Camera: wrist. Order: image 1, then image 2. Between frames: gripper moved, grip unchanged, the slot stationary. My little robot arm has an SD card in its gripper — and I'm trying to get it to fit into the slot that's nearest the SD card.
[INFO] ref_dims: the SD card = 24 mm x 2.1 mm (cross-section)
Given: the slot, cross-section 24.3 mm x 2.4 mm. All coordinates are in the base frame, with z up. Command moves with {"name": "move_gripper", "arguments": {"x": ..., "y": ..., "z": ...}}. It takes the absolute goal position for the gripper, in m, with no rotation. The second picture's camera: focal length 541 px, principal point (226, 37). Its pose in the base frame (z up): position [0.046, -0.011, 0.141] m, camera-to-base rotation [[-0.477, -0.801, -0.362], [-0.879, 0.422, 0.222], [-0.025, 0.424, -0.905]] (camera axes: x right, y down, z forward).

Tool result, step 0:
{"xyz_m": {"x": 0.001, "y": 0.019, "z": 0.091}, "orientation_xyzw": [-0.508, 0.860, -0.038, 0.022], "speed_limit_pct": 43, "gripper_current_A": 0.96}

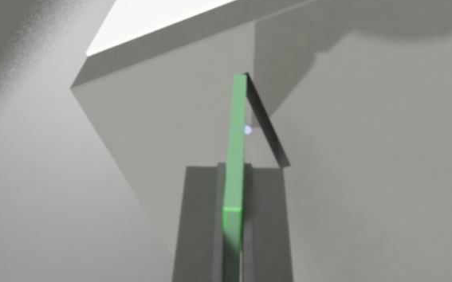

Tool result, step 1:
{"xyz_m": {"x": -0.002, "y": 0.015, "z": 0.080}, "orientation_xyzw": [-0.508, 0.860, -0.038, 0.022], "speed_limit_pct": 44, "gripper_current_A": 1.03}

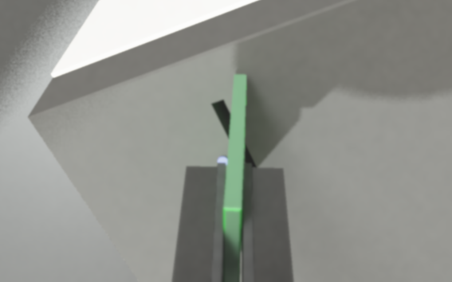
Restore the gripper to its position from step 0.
{"name": "move_gripper", "arguments": {"x": 0.001, "y": 0.019, "z": 0.091}}

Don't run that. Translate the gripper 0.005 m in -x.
{"name": "move_gripper", "arguments": {"x": -0.007, "y": 0.015, "z": 0.080}}
